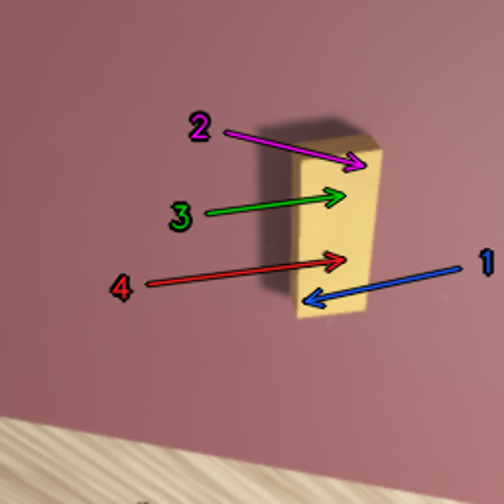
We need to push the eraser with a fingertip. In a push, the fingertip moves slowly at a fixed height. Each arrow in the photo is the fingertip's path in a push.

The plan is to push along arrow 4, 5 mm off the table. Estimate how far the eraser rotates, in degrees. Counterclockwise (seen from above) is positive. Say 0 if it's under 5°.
37
